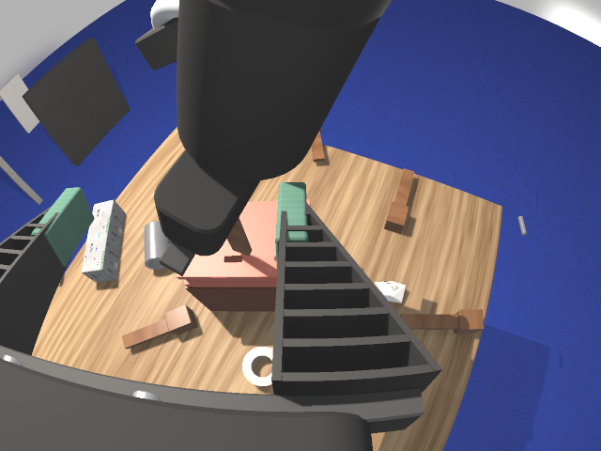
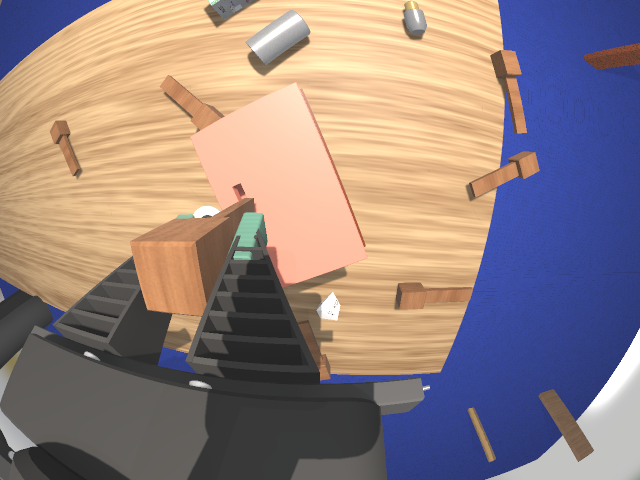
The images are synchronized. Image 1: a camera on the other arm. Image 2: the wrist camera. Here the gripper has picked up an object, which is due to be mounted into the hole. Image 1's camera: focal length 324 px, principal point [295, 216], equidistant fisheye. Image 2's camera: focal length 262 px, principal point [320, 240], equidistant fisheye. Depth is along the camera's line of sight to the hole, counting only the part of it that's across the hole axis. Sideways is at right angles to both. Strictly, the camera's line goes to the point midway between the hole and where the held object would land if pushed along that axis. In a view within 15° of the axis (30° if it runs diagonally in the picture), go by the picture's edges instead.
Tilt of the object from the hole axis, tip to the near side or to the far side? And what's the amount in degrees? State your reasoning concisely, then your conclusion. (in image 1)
If it were straight, the object would be seen about 29° from end-on
It's seen about 31° from end-on
Its back end leans 31 - 29 = 2° to the far side, so its tip points to the near side
So: near side, 2°

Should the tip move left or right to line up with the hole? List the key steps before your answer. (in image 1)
Tip at [242, 250], hole at [233, 259]
Gap along the axis ≈ 8.3 mm
Pushed straight in, it lands at [244, 254]
Its miss has a component of 12.2 px right
Scale that way ≈ 1.16 px/mm
Offset = 12.2 / 1.16 = 10.5 mm
So: left

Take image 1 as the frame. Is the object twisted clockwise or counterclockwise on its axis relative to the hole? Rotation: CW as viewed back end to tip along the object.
clockwise

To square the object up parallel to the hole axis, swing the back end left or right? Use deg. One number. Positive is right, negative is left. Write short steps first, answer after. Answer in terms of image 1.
Tip at [242, 250]
30 mm back along its center line: [233, 231]
If it were straight, that would be at [233, 232]
The difference has a component of 0.8 px right
At about 1.31 px/mm, that's 0.8 / 1.31 = 0.6 mm
Its back end leans asin(0.6 / 30) = 1° that way, so its tip points left
So: -1
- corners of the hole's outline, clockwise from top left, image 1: [224, 255], [242, 255], [242, 262], [223, 262]
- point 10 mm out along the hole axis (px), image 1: [230, 254]
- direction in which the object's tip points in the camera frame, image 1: [0.08, 0.56, 0.82]
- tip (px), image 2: [249, 211]
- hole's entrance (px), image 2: [241, 196]
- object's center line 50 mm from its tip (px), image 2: [219, 235]
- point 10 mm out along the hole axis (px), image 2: [236, 199]
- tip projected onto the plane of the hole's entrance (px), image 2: [253, 208]

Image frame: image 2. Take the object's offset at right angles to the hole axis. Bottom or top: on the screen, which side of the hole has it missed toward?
bottom

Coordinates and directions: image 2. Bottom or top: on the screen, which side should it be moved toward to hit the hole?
top

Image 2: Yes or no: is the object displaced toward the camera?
Yes

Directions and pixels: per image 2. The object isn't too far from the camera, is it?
No, it isn't.
